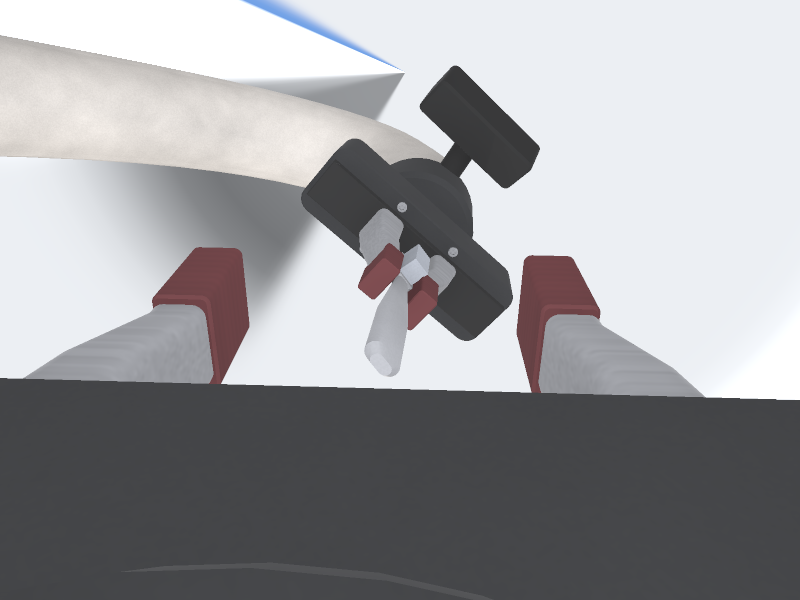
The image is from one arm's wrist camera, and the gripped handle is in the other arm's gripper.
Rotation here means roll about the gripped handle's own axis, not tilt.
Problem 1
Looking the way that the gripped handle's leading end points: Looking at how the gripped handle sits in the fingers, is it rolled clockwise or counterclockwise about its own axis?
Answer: counterclockwise

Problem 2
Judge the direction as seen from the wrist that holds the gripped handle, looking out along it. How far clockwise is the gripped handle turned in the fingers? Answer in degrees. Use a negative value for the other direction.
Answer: -12

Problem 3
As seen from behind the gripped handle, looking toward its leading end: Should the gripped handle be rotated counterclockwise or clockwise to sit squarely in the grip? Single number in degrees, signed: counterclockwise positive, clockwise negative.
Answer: -12

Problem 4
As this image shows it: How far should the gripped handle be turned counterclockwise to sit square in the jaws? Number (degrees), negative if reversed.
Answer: 12

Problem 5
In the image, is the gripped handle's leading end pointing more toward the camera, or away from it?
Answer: toward
